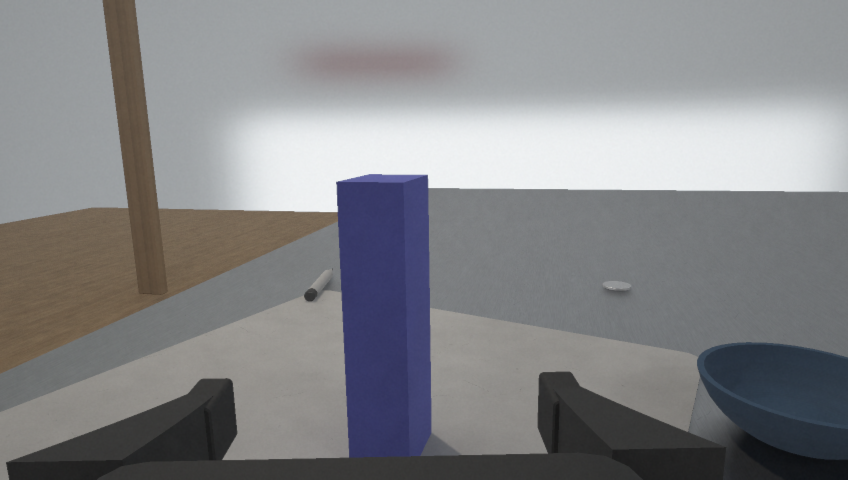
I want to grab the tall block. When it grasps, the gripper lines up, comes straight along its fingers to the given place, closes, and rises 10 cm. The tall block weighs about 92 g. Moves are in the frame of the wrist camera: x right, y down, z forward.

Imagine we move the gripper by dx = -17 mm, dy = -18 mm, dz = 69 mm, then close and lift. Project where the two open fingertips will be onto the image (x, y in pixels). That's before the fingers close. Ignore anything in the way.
[252, 313] and [462, 309]

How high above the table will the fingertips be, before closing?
63 mm

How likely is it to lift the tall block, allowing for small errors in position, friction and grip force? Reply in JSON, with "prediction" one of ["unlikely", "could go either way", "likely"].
{"prediction": "likely"}

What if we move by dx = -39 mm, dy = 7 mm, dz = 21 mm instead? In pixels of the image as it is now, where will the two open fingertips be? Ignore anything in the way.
[140, 407] and [406, 401]

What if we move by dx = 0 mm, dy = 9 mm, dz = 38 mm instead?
[273, 399] and [516, 394]
